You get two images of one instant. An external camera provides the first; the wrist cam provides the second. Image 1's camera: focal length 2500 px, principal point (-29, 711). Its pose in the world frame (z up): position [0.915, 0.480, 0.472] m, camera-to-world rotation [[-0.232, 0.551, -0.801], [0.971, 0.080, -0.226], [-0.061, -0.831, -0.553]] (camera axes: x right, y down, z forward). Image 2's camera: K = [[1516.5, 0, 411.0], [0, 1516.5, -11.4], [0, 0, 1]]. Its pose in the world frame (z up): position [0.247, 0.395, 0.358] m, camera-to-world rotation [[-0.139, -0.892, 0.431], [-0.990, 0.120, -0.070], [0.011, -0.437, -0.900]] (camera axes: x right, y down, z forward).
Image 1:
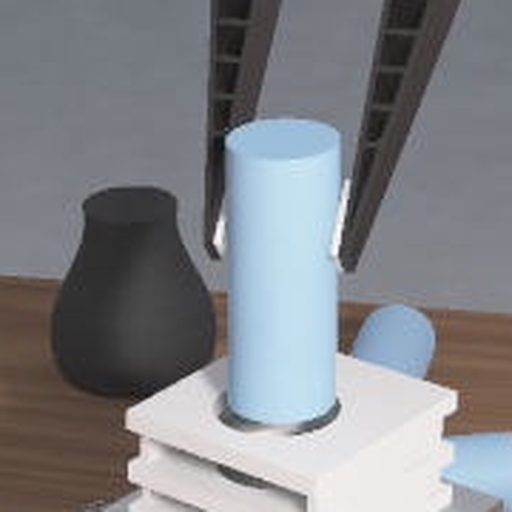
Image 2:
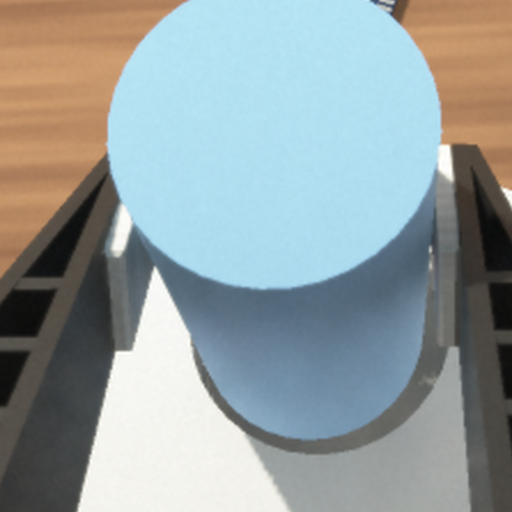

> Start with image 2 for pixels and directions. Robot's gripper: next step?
It's lined up and straight, so slide it straight in.

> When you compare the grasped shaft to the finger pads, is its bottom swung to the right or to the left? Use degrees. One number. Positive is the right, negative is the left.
-0.2
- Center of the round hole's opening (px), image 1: (276, 407)
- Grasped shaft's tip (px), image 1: (281, 398)
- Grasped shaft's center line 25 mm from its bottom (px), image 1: (282, 315)
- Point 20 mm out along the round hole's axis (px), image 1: (277, 341)
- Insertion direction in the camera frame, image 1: [0.06, 0.83, 0.55]
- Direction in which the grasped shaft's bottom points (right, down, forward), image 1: [0.06, 0.83, 0.55]
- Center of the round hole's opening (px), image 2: (320, 319)
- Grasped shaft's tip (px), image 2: (312, 325)
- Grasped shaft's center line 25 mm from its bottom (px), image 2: (303, 275)
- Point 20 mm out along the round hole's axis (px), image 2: (313, 280)
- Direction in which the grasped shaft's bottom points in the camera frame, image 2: [-0.01, 0.44, 0.90]
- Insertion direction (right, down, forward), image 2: [-0.01, 0.44, 0.90]
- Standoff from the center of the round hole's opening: 2 mm
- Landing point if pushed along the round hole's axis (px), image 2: (313, 329)
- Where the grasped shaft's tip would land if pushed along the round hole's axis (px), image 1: (281, 405)
